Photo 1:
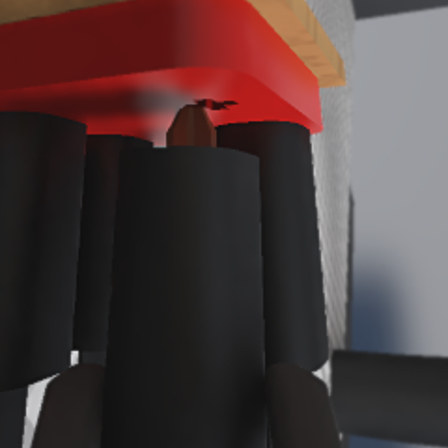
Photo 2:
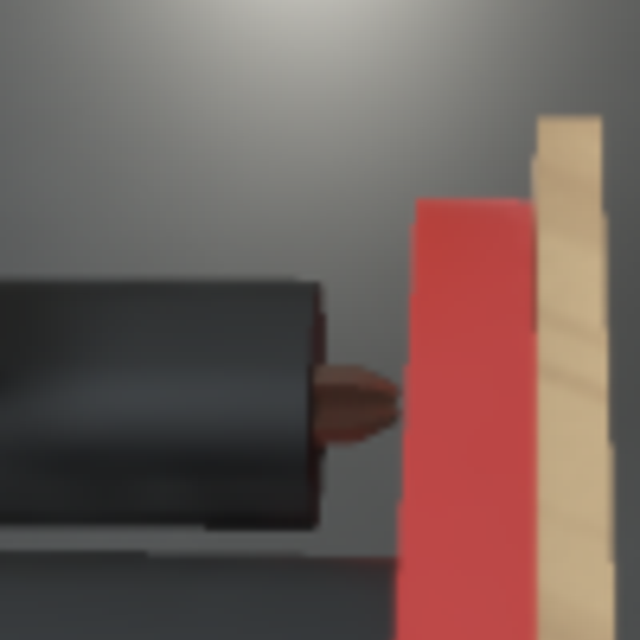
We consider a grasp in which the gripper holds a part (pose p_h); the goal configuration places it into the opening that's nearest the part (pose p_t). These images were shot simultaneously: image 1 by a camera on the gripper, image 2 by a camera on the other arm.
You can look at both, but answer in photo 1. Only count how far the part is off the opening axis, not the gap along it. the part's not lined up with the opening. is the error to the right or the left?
to the left
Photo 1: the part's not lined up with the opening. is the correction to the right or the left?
to the right
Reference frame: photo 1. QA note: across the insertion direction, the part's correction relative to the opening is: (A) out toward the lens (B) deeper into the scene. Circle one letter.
B
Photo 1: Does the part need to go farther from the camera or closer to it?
Farther from the camera, by 3 mm.
